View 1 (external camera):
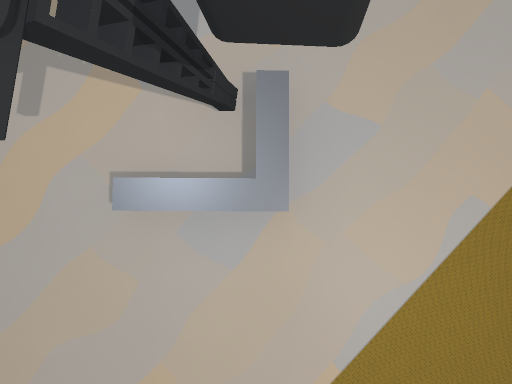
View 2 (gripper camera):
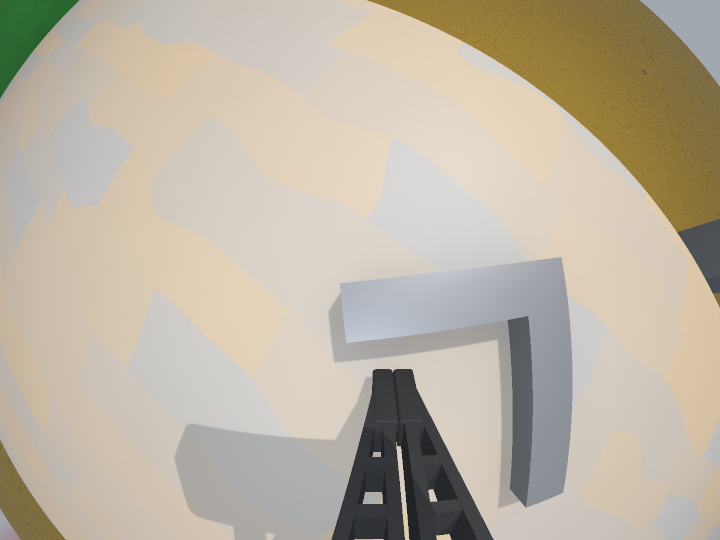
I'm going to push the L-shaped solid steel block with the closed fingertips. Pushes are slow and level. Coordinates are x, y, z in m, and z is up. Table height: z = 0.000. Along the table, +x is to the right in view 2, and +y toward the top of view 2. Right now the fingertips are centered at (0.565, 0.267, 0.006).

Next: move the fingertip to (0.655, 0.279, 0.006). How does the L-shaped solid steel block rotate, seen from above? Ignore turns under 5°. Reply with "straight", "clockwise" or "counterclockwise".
straight

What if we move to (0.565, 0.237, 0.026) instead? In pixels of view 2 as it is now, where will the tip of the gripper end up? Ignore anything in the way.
(394, 477)
